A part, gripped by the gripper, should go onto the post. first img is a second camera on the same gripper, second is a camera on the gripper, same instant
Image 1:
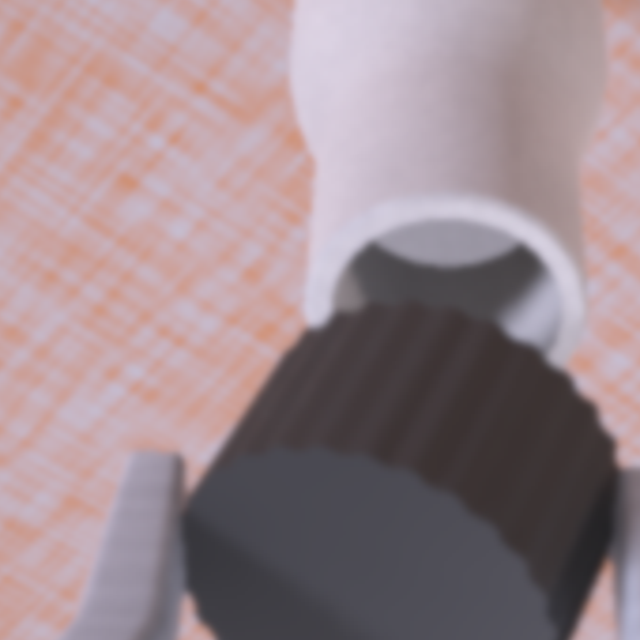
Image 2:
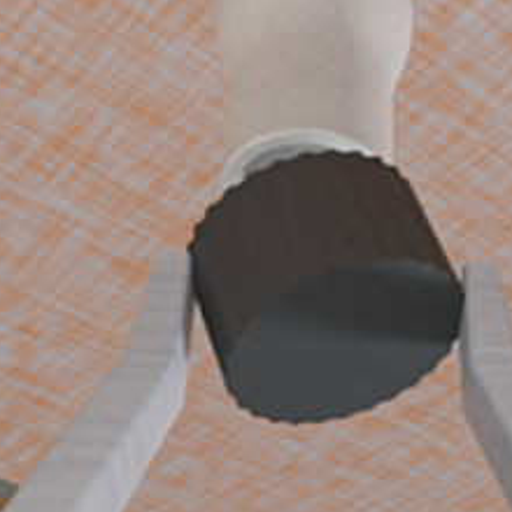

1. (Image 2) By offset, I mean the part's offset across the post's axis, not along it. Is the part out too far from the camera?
No
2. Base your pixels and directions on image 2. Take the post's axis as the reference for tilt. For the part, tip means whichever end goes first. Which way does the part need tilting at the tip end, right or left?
Right
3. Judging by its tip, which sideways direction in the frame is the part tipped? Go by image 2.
Left
